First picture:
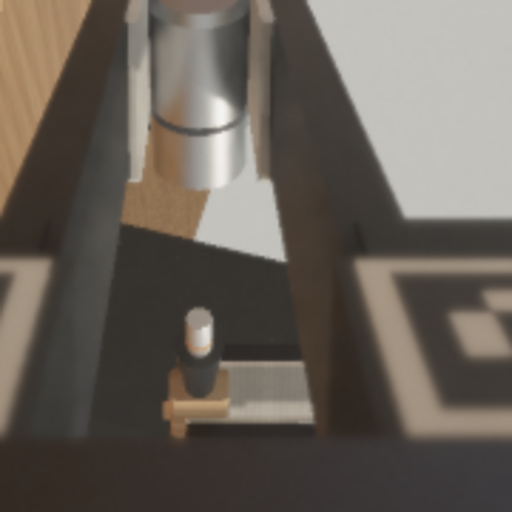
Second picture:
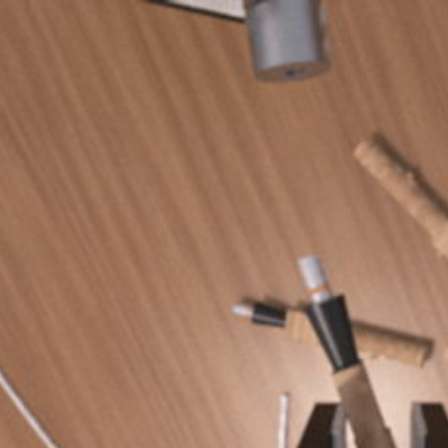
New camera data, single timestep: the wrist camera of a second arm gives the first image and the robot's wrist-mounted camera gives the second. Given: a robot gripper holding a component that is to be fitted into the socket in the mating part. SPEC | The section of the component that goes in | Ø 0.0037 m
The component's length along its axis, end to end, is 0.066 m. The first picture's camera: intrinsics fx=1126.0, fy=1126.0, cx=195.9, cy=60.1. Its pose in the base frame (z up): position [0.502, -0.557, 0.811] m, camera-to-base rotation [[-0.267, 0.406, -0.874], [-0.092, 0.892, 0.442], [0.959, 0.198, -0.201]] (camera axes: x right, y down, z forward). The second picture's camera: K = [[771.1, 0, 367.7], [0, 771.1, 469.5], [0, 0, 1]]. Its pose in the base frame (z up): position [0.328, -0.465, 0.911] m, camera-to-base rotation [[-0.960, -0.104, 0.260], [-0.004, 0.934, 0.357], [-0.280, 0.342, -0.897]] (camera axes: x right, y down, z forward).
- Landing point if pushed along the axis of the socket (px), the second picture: x=280, y=74
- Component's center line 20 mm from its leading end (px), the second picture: x=348, y=369
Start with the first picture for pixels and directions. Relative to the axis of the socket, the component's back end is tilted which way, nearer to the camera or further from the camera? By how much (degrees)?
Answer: 12 degrees further
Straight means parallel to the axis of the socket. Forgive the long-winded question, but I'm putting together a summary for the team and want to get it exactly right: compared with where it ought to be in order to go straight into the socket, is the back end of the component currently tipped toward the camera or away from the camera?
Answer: Away
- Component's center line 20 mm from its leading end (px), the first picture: x=199, y=386
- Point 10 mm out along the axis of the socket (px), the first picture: x=198, y=216
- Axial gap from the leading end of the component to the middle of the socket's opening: 28.0 mm
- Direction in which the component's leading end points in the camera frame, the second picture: [-0.33, -0.91, -0.25]
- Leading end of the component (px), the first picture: x=198, y=318
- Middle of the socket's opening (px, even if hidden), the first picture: x=198, y=159
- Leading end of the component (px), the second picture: x=307, y=257
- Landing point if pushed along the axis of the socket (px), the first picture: x=199, y=168
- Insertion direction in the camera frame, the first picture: [0.00, -0.83, -0.56]
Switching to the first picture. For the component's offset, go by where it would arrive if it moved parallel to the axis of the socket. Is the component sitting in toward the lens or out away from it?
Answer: in
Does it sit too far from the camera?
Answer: No.
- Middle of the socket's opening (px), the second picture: x=292, y=72
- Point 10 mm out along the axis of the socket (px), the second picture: x=302, y=140
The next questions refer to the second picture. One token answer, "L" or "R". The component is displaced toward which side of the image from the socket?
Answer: L
